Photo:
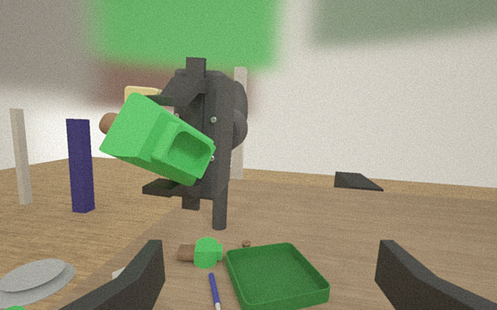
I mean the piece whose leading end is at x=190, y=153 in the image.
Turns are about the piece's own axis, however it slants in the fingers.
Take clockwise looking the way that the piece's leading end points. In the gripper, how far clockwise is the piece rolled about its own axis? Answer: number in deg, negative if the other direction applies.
-28
